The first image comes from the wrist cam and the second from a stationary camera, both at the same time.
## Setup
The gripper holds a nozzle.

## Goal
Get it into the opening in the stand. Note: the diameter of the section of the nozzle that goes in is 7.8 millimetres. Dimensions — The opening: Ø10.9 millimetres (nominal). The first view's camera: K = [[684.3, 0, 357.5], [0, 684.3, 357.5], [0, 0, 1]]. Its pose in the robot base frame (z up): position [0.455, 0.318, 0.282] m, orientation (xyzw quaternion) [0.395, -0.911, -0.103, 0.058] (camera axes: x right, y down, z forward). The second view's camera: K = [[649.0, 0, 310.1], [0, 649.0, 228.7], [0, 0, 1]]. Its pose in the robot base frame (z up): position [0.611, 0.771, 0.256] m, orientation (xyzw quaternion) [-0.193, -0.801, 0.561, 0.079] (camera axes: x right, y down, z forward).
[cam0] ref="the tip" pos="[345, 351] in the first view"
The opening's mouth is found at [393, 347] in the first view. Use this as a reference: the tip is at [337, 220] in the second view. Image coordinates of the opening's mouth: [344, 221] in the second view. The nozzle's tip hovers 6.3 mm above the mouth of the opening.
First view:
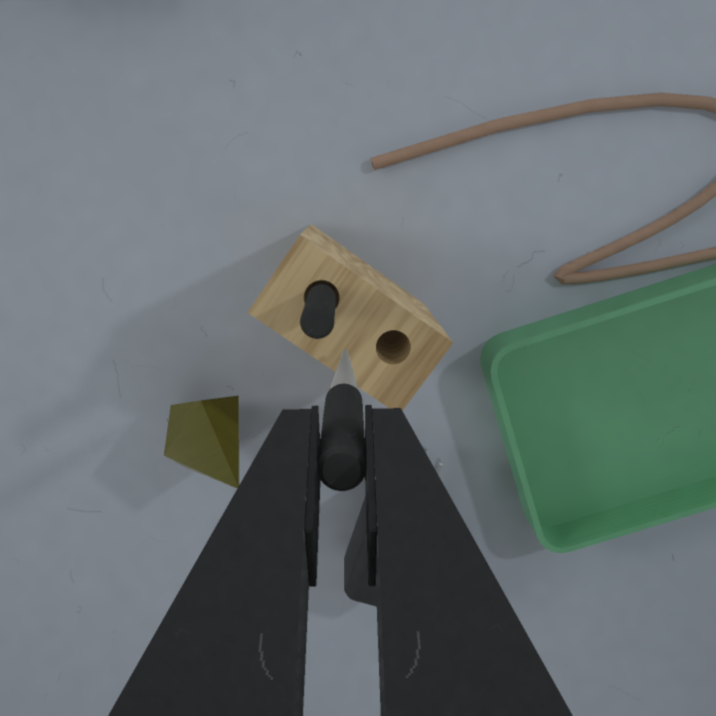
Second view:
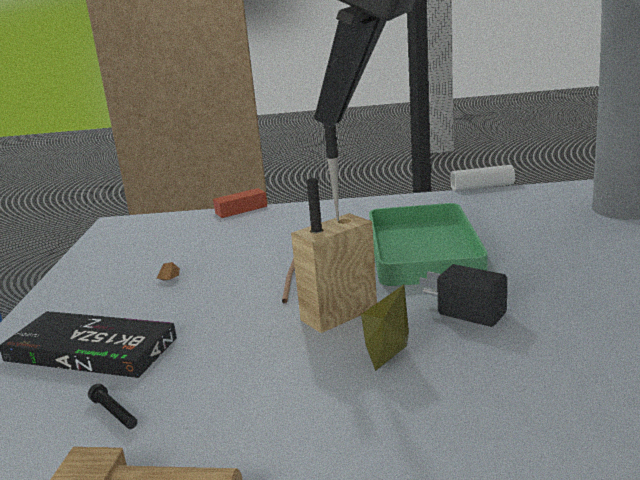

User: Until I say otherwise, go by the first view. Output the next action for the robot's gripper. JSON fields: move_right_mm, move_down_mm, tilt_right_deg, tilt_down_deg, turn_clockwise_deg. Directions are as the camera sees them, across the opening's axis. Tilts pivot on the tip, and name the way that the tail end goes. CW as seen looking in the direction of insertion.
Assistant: {"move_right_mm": 14.8, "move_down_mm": 0.3, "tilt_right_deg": 1, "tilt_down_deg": 0, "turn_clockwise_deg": 0}
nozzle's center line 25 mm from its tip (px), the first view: [344, 372]
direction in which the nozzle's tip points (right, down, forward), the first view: [-0.01, -0.23, 0.97]
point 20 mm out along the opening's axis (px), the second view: [342, 197]
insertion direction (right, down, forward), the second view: [0.09, 0.93, 0.36]
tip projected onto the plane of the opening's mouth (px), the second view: [338, 228]
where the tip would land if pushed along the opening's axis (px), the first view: [345, 346]

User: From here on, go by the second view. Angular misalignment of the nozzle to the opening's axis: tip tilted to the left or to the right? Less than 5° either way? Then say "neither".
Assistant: neither

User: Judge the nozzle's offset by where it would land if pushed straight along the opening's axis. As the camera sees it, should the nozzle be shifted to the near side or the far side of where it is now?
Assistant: the far side
